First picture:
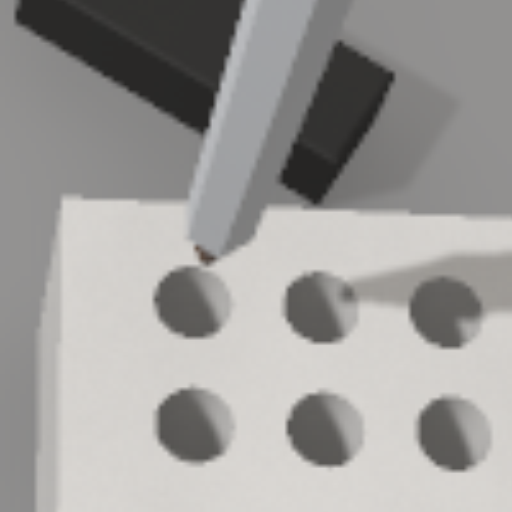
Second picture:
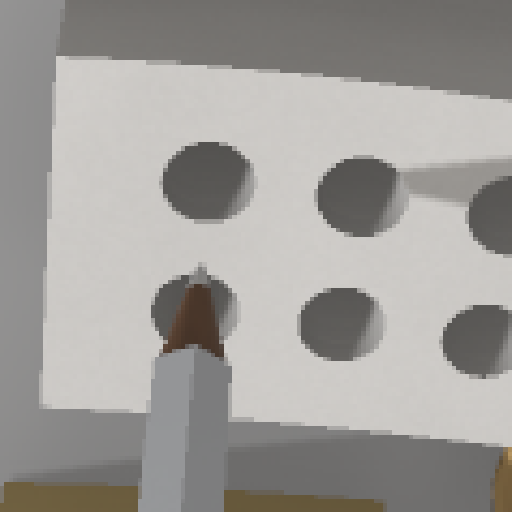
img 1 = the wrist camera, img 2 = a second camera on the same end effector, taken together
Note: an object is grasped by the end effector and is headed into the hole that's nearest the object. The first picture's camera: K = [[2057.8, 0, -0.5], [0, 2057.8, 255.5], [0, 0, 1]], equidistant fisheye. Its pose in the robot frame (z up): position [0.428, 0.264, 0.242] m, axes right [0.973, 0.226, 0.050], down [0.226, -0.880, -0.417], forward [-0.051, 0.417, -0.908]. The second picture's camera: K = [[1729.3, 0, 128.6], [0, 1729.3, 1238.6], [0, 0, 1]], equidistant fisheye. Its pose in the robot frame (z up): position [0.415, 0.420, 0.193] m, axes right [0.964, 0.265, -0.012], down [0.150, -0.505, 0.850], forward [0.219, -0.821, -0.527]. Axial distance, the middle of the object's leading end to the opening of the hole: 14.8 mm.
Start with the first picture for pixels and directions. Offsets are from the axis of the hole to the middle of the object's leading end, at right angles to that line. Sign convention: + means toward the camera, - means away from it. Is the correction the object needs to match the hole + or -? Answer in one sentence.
The correction is -.

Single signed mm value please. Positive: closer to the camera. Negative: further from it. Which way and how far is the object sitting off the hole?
2

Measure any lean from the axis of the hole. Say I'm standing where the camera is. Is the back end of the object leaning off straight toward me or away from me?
Toward

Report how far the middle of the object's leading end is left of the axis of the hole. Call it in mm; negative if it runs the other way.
0
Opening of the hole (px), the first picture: (193, 302)
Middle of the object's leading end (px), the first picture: (204, 263)
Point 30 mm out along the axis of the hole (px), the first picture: (235, 178)
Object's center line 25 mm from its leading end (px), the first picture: (229, 194)
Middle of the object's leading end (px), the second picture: (200, 267)
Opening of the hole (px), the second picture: (208, 182)
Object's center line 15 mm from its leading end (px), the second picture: (191, 372)
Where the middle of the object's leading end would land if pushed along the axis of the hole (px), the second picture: (197, 201)
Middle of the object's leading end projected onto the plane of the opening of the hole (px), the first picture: (185, 319)
